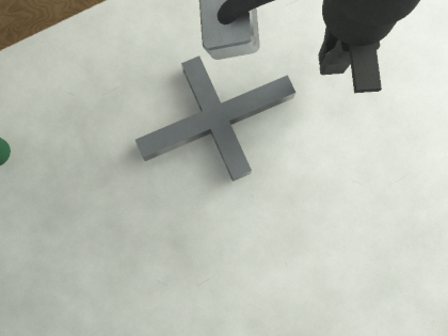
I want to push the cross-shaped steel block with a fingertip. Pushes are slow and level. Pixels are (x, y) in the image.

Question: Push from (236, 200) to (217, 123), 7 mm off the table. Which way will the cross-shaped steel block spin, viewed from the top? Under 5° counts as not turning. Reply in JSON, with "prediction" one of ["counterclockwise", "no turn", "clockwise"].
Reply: {"prediction": "no turn"}

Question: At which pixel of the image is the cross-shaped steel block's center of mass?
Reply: (216, 118)
